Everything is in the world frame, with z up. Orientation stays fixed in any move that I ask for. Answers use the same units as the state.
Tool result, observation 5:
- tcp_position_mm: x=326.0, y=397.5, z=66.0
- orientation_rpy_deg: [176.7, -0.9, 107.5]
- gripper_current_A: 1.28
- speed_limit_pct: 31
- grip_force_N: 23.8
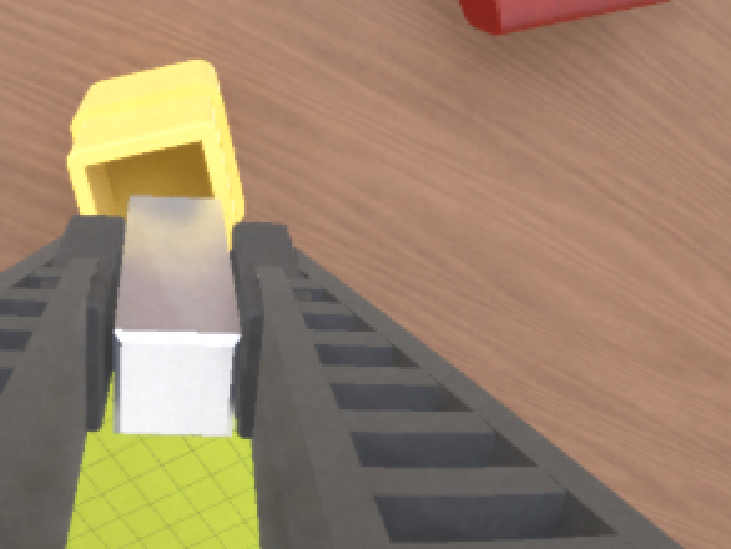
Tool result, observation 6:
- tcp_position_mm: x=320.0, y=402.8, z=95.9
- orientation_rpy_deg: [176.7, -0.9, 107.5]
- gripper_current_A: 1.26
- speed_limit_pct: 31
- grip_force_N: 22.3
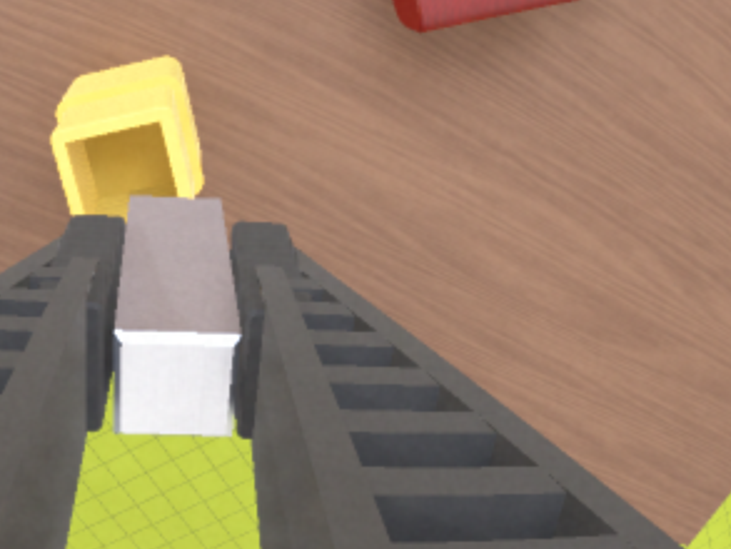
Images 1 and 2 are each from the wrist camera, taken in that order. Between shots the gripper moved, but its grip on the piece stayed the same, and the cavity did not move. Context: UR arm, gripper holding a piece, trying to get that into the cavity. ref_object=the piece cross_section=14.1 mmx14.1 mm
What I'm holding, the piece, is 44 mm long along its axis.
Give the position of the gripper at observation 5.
x=326.0, y=397.5, z=66.0

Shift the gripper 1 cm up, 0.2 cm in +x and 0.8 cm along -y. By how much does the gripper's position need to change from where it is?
x=2.0, y=-8.0, z=10.0
